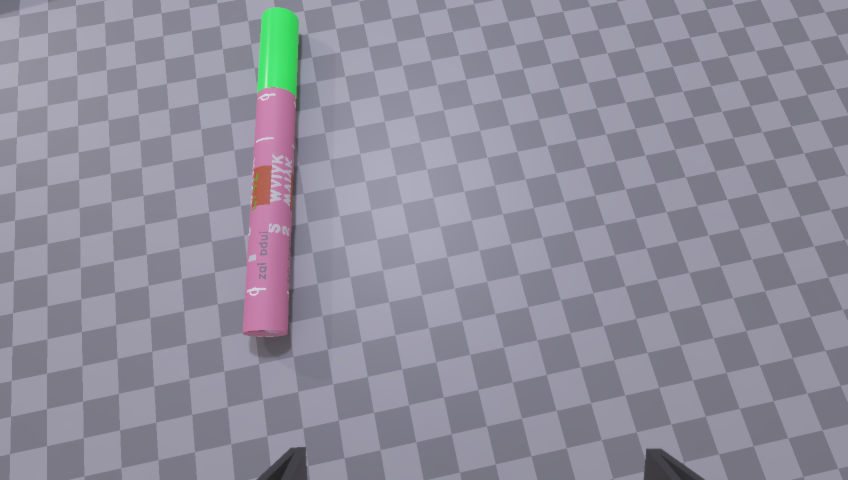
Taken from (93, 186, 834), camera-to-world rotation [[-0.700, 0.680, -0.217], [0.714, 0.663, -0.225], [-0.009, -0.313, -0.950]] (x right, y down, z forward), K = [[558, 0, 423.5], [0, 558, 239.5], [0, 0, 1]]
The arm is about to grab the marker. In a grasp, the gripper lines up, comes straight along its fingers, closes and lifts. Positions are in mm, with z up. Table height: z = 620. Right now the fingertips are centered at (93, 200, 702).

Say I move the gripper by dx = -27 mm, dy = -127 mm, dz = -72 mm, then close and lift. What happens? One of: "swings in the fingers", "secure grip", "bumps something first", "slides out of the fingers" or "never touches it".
secure grip

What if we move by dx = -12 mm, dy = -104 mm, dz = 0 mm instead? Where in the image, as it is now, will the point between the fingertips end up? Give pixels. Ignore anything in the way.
(218, 141)
